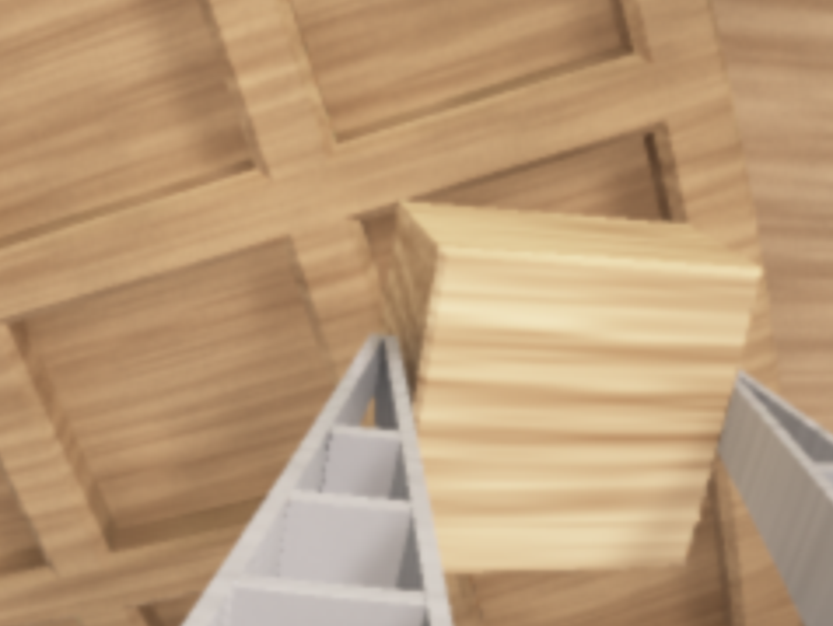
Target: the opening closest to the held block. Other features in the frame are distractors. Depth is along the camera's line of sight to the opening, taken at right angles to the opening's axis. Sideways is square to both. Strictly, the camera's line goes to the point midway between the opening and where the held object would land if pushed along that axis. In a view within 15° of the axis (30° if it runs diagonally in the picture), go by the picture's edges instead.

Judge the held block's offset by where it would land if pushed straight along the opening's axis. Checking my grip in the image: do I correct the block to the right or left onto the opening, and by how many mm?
Right, 6 mm
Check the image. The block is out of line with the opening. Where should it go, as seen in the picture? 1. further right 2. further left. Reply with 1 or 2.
1
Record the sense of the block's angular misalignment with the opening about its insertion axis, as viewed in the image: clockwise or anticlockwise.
clockwise
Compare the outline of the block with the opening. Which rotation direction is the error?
Clockwise
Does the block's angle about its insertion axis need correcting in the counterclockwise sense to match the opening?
Yes.
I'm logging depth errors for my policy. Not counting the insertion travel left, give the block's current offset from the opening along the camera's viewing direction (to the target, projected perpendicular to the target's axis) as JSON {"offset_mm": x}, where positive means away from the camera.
{"offset_mm": -4}
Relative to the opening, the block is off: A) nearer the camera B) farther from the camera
A
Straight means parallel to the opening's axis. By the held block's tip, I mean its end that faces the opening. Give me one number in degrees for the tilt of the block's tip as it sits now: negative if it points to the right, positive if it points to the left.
+9°
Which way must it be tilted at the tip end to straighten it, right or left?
right
